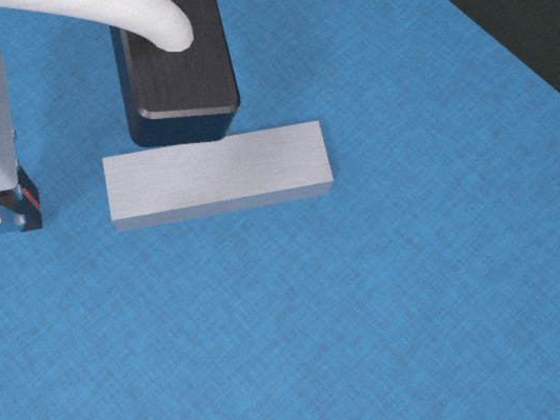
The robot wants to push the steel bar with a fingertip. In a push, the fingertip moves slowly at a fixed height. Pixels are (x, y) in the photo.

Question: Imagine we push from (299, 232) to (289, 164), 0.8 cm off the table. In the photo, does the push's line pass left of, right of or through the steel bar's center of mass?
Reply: Right of it

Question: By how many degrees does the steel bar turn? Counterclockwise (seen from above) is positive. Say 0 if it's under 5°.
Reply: 25
